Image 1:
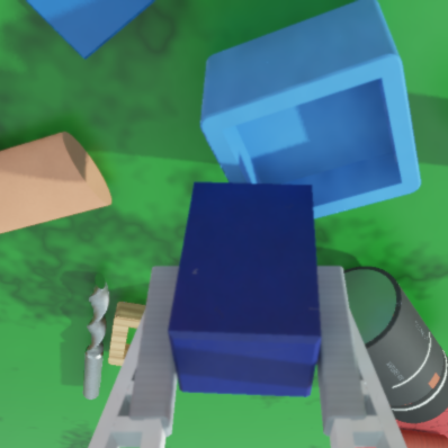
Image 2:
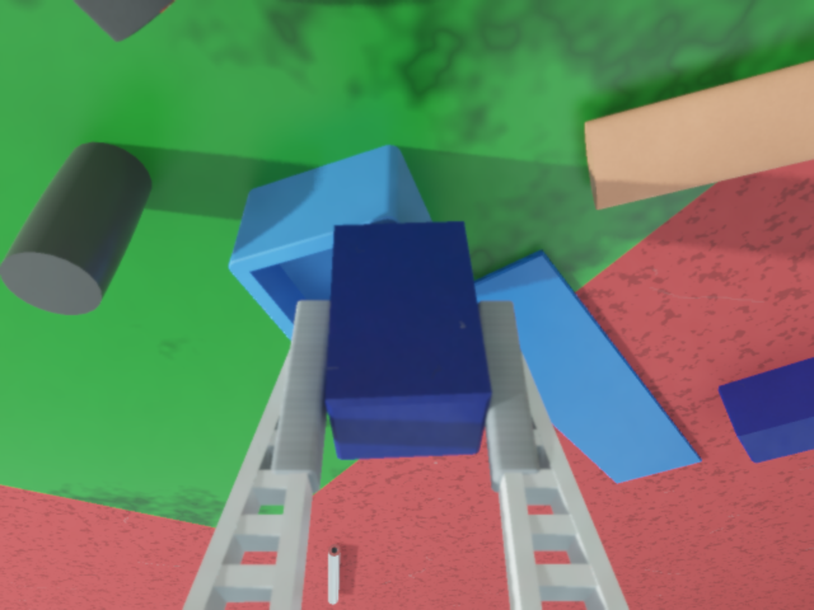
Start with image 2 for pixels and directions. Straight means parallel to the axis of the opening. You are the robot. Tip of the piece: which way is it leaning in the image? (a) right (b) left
b
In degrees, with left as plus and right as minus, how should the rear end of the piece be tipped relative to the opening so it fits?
+2.6°
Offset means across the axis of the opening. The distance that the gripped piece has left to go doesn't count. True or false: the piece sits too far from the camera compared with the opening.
False
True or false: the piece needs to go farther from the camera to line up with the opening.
True
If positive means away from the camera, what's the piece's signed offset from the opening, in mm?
-15.6 mm
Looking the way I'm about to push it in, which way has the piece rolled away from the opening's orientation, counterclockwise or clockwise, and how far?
Clockwise, 20.7°.
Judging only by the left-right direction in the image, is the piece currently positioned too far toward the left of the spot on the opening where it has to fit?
No
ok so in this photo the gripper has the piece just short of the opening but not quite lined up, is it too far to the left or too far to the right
too far to the right
